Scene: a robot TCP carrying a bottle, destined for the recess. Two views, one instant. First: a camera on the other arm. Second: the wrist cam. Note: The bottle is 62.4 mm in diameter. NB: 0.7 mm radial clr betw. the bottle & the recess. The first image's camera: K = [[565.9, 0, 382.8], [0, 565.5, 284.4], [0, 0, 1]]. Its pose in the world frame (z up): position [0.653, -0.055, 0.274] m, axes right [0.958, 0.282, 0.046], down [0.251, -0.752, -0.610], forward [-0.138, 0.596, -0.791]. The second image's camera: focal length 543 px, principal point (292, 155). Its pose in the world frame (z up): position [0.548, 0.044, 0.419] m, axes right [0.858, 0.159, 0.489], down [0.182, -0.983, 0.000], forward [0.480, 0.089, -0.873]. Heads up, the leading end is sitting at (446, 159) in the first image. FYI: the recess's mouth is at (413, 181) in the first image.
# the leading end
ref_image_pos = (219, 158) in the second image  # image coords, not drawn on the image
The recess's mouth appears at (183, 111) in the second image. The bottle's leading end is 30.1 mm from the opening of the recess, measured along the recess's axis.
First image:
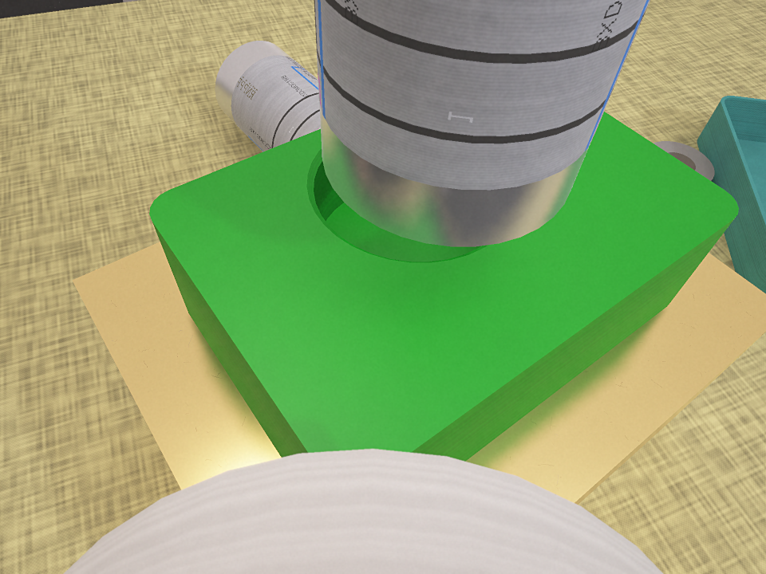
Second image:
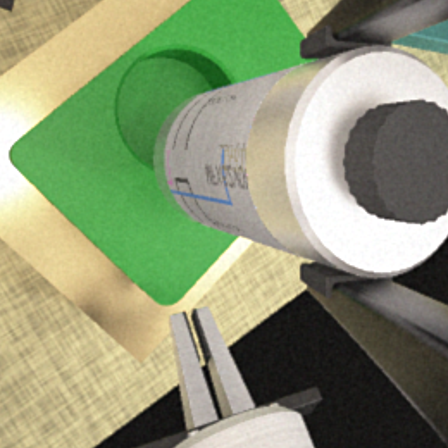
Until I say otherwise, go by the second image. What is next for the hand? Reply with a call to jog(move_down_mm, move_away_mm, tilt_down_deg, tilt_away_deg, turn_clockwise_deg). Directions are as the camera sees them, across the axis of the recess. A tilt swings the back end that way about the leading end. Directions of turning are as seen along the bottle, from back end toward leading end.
jog(-24.8, -4.8, 0, 0, 0)
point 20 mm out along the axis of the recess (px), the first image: (419, 130)
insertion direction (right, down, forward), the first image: [-0.05, 0.61, 0.79]
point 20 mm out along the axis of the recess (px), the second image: (196, 108)
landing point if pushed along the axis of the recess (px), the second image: (197, 158)
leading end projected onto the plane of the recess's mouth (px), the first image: (432, 239)
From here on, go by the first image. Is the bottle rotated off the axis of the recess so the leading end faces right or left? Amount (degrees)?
0.0°
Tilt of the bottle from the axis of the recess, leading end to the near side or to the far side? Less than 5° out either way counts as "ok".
ok
